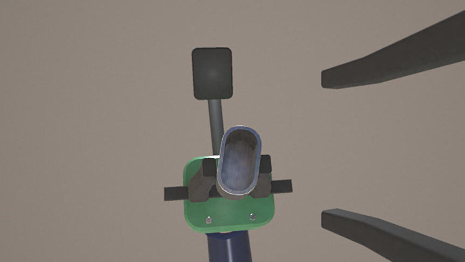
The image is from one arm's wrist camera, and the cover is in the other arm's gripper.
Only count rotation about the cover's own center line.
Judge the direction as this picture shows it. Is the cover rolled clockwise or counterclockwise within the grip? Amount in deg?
clockwise, 11°
